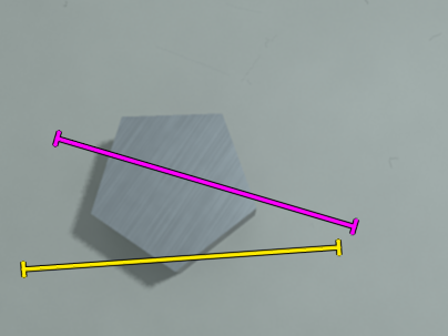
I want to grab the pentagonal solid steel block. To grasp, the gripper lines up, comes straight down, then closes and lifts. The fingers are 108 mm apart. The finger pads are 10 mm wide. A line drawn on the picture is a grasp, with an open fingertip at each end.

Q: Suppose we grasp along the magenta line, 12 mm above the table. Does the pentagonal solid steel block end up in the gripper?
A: Yes
